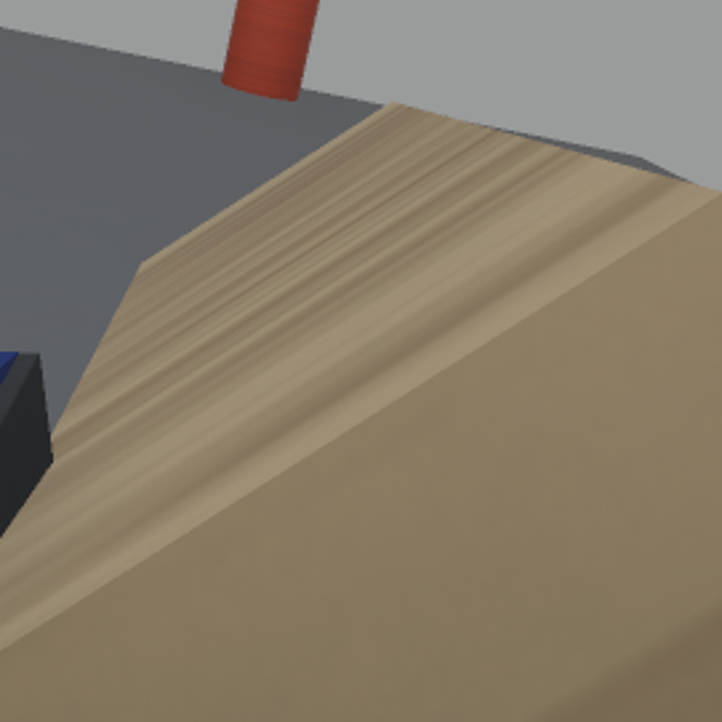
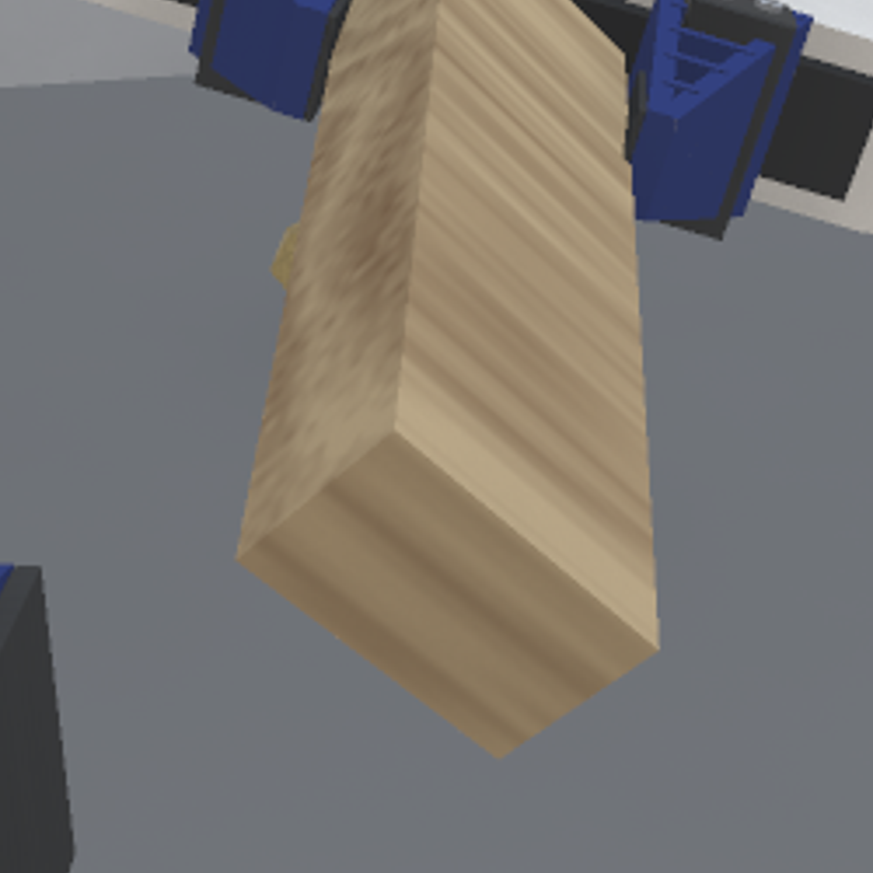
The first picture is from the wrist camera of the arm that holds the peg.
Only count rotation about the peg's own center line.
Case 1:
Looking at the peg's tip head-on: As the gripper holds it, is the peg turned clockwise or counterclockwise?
clockwise

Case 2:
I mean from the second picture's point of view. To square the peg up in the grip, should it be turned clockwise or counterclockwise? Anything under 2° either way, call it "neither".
counterclockwise

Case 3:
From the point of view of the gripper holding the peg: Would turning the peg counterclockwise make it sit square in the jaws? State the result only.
no
